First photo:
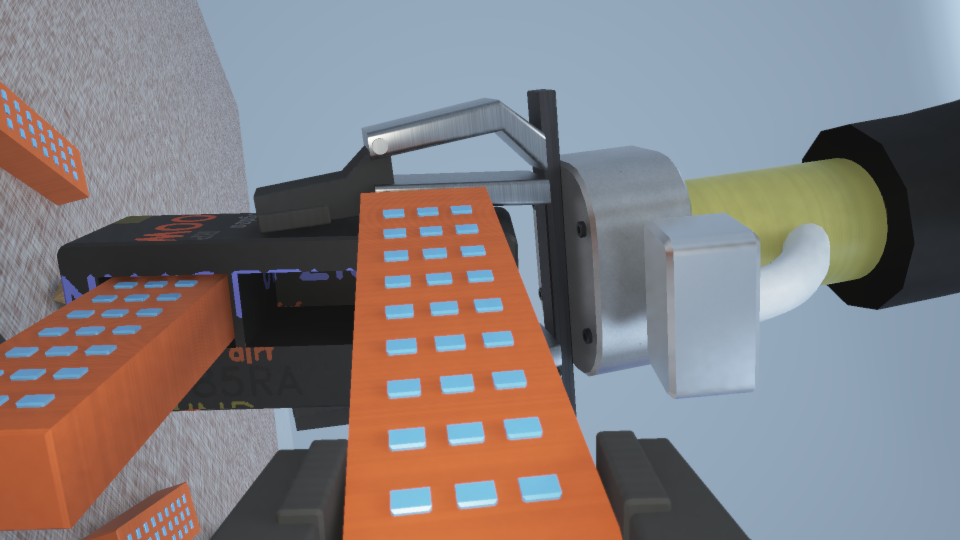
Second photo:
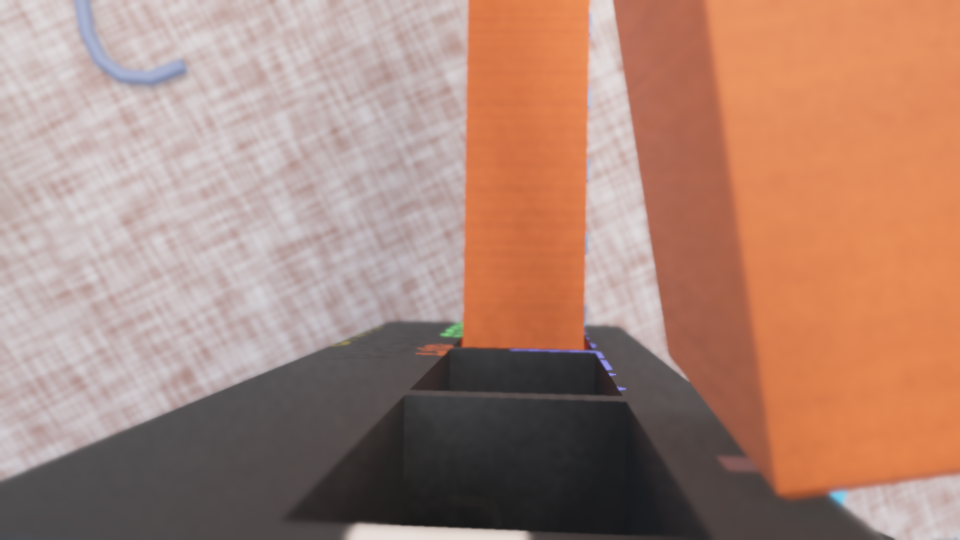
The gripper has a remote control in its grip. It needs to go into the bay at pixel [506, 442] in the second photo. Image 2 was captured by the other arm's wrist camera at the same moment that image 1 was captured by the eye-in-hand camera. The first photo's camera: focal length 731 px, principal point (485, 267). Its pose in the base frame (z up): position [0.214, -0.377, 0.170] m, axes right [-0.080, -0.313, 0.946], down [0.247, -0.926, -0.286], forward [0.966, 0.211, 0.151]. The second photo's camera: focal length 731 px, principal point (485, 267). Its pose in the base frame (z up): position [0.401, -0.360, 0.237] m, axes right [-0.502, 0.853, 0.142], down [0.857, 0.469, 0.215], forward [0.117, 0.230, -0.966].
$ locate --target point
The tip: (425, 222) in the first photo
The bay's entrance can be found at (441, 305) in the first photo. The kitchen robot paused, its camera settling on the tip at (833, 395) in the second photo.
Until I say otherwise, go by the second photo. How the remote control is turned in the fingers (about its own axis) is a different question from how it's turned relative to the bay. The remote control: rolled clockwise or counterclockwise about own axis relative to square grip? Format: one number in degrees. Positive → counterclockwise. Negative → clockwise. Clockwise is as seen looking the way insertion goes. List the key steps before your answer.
Across its tip, its midline runs from (719, 412) to (951, 377)
Square in the fingers, that would run from (719, 413) to (950, 376)
So it's rolled about 1° clockwise
So: -1

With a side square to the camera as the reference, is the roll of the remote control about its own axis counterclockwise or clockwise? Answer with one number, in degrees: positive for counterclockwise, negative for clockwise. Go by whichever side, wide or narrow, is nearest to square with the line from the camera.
+20

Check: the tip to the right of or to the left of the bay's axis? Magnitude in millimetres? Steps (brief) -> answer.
Tip at (833, 395), bay at (506, 442)
Gap along the axis ≈ 3.7 mm
Pushed straight in, it lands at (832, 443)
Its miss has a component of 326.6 px right
Scale that way ≈ 13.62 px/mm
Offset = 326.6 / 13.62 = 24.0 mm
So: 24.0 mm right

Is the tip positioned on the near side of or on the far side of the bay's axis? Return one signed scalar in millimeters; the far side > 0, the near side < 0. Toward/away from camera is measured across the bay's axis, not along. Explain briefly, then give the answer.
The second photo: tip at (833, 395), bay at (506, 442)
The first photo: tip at (425, 222), bay at (441, 305)
Let g be the gap along the axis, d the offset away from the second photo's camera, and s the offset to the right in the second photo
s ≈ 24.0 mm
In the second photo it looks 4.2 mm out along the axis: 0.97 g + 0.24 d - 0.05 s = 4.2
In the first photo it looks -6.8 mm across the axis (right is positive): -1.0 d + 0.04 s = -6.8
Solving: g = 3.6 mm, d = 7.8 mm
So: +7.8

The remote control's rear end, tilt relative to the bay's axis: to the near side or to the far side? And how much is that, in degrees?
8° to the near side

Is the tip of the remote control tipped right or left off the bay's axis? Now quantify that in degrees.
9° right

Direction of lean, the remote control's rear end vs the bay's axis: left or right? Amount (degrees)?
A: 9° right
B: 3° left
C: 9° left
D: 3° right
C
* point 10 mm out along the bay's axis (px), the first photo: (439, 317)
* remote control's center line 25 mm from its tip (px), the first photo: (431, 262)
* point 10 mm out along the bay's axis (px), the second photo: (508, 309)
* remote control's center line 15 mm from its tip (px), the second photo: (808, 202)
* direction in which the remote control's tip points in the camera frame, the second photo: [0.18, 0.98, 0.11]
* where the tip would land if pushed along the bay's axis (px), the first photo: (425, 219)

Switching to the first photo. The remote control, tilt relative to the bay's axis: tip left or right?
left

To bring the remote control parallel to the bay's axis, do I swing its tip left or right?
right

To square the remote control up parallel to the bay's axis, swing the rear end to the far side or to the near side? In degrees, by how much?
9° to the near side

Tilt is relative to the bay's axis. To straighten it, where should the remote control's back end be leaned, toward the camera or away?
It should be leaned toward the camera.
